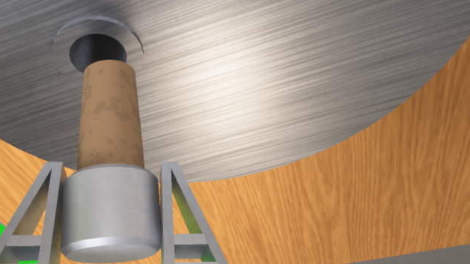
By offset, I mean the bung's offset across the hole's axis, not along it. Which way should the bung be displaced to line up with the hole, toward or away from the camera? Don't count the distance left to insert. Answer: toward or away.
away

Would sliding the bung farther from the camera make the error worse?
No

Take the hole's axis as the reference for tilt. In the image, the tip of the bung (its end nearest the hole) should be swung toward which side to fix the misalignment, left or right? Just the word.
right

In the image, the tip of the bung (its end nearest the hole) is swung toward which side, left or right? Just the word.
left

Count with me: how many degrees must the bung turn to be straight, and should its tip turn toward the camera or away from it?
14 degrees, away from the camera.

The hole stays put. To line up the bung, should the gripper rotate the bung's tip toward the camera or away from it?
Rotate the tip 14° away from the camera.

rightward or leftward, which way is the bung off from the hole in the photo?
rightward
